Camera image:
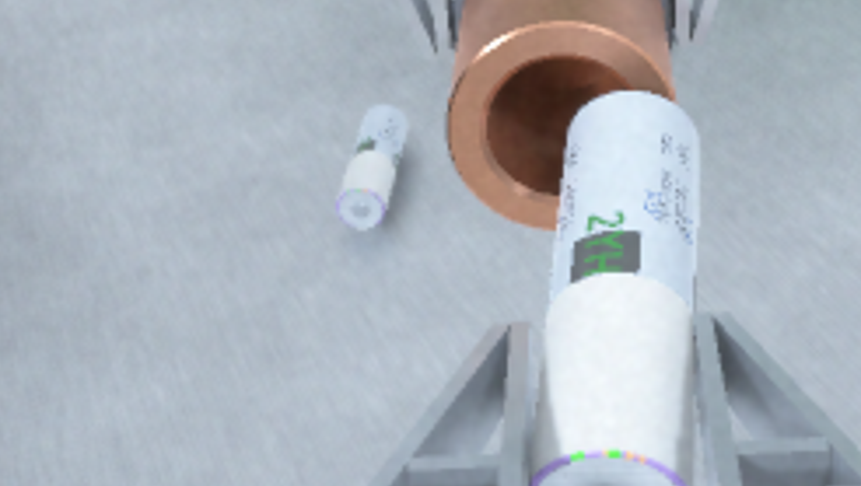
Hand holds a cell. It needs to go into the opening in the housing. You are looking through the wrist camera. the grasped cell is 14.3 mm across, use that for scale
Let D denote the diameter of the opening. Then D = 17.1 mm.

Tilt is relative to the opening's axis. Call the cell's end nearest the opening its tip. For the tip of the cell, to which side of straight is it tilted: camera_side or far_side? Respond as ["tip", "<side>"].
["tip", "camera_side"]

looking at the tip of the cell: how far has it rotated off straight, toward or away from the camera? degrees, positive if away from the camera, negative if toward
-12°

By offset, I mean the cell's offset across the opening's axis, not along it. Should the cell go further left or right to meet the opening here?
left

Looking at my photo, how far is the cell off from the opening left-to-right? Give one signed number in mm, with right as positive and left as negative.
+7.7 mm

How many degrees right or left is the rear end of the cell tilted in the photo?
5° left.
